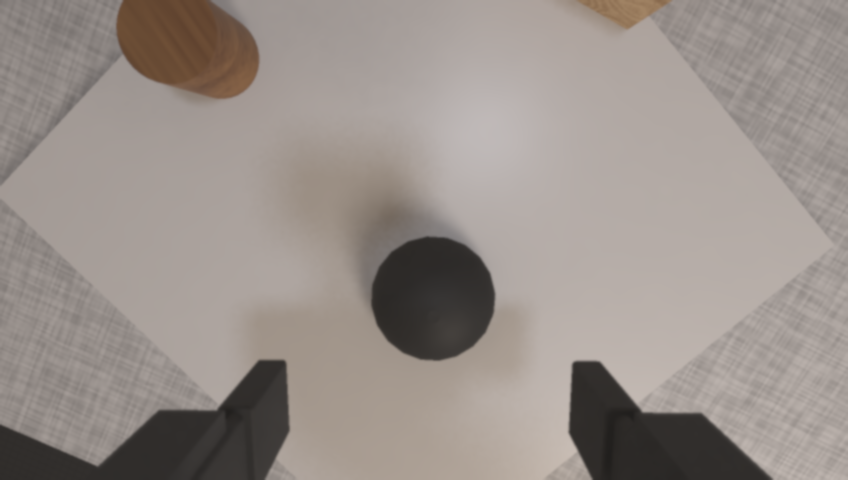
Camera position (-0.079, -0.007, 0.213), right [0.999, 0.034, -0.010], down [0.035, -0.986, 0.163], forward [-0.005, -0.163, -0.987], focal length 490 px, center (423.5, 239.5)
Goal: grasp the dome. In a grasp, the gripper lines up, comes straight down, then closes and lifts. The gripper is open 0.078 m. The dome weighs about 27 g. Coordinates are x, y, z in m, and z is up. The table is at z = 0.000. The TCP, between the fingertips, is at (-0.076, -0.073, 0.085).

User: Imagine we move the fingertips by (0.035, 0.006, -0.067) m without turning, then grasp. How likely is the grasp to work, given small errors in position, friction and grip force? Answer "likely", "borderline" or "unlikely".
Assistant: unlikely
